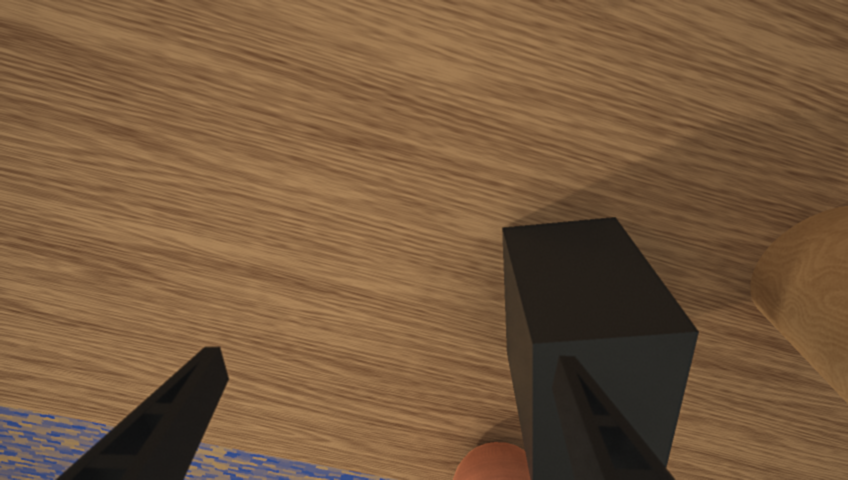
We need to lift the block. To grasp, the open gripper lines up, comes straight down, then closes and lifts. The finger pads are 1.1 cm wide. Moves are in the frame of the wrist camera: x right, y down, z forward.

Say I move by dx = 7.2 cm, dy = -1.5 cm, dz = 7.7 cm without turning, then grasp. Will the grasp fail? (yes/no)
no

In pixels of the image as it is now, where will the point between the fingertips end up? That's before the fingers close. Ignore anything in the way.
(579, 279)

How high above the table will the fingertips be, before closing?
3.1 cm

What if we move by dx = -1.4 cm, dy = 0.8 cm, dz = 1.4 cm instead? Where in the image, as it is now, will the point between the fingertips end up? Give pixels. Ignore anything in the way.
(342, 382)
